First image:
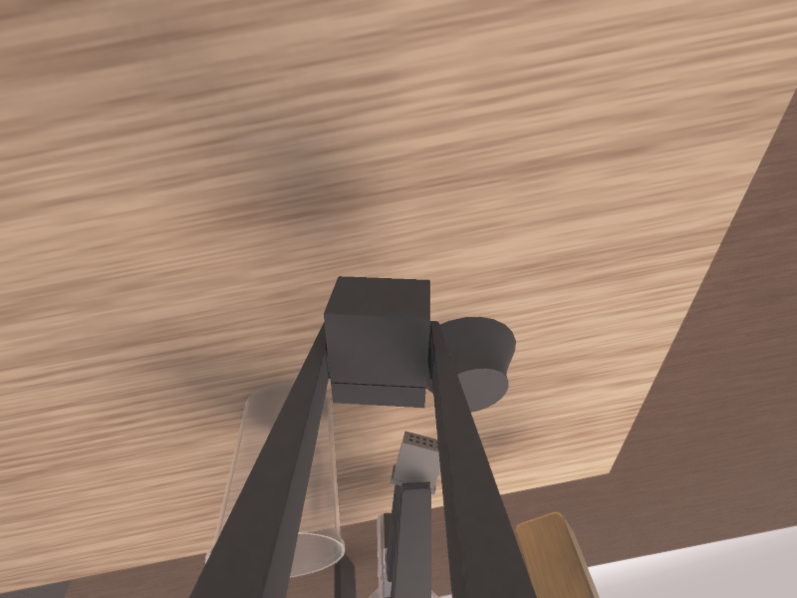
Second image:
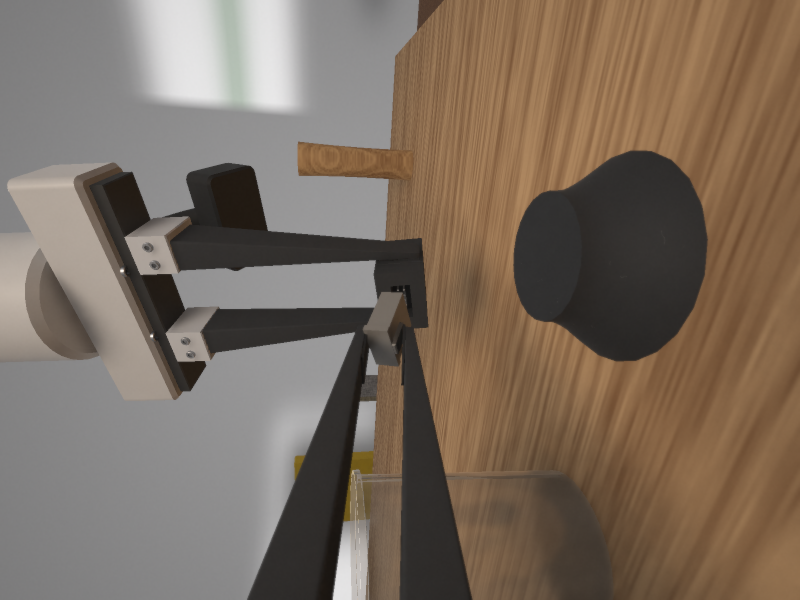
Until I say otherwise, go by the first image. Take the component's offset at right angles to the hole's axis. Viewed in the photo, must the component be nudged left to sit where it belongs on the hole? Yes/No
Yes
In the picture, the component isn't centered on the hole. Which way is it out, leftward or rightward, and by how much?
Rightward, 15 mm
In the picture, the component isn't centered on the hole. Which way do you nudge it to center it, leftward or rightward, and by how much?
Leftward, 15 mm
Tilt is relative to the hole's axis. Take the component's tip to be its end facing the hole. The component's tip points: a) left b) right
b
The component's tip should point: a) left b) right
a
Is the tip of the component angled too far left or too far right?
Too far right
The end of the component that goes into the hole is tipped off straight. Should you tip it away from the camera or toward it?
toward
